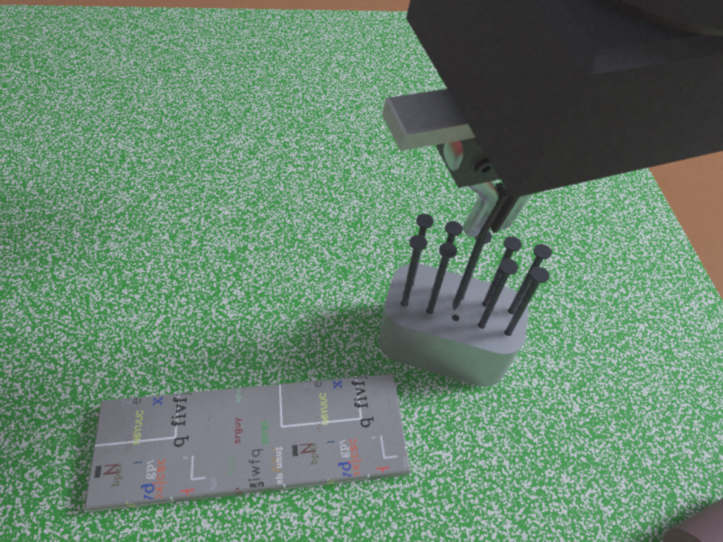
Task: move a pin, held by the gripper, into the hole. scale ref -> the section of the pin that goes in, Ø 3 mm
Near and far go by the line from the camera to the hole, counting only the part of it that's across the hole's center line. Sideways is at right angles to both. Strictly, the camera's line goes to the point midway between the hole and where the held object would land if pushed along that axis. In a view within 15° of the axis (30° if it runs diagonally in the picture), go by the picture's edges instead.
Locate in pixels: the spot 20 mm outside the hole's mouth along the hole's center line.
(466, 290)
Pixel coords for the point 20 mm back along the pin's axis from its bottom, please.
(465, 280)
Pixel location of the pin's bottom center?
(453, 310)
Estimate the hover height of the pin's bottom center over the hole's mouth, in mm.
3.5
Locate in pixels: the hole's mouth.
(455, 317)
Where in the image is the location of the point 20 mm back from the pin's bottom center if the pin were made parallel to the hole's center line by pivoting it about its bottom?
(463, 282)
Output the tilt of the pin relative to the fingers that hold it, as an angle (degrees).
9
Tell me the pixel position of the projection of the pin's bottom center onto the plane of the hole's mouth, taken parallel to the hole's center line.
(451, 315)
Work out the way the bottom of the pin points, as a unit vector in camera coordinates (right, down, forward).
[-0.09, 0.62, 0.78]
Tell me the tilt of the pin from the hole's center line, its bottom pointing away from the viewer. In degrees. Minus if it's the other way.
-2
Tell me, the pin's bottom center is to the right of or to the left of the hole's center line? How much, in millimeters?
1.8 mm left
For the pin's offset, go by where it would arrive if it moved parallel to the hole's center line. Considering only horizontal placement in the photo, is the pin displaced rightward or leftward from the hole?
It's displaced leftward.
